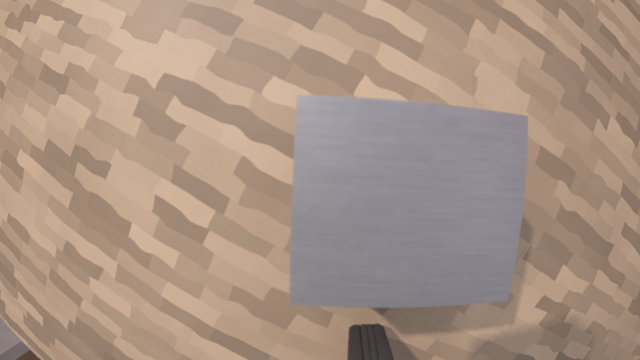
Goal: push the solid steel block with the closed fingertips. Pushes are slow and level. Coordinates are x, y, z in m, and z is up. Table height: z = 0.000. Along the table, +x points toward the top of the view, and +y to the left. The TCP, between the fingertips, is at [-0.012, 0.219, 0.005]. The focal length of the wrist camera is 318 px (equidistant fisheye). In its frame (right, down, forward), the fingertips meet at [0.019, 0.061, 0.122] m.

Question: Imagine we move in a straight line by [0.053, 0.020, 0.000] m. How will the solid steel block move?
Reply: It slides, and turns clockwise by about 25° (seen from above).

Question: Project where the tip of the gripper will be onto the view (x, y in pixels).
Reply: [318, 203]

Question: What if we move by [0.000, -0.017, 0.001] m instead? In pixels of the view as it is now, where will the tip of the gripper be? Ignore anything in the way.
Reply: [406, 325]

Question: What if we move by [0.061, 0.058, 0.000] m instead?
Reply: [218, 180]
